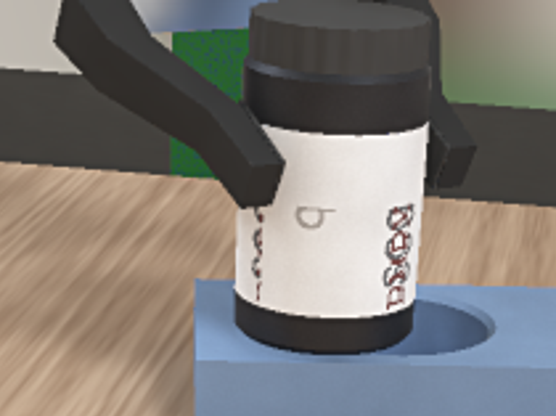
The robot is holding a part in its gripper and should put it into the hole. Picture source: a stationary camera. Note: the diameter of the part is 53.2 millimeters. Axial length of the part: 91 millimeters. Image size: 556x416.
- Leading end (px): (322, 328)
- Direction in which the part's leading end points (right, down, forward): [-0.05, 0.90, 0.44]
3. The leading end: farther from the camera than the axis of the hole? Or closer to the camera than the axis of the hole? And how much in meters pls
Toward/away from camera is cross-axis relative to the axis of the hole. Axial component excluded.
Can't tell exactly from this view: somewhere between 0.015 m closer and 0.003 m closer. A closer look or another angle would help.
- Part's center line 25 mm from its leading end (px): (327, 246)
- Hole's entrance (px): (388, 320)
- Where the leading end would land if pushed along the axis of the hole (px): (322, 330)
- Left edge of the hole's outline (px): (288, 314)
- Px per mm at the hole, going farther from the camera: 1.0
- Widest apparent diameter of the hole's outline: 201 px
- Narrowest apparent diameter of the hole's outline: 63 px
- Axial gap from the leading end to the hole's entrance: 0.000 m
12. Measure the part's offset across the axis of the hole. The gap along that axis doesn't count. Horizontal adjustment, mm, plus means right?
20 mm
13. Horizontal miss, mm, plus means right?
-20 mm
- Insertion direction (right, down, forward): [-0.04, 0.89, 0.45]
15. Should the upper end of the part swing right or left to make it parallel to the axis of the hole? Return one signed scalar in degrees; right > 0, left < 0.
0
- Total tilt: 1°
